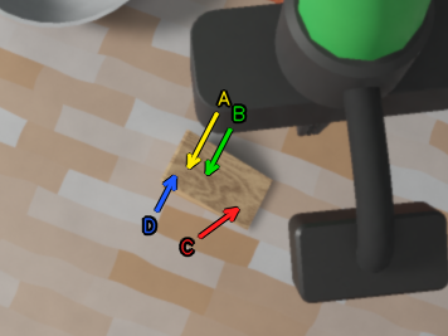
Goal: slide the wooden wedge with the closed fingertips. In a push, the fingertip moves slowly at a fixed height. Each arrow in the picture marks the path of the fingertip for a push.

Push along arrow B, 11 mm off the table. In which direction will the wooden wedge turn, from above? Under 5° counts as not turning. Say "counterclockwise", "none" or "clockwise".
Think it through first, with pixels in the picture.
The push goes from [230, 129] to [207, 173].
In the picture, it goes mostly down.
The center of mass is at [205, 175].
The push's line passes through the center of mass.
Pushing down, through the center of mass, slides it with almost no turn.
Answer: none
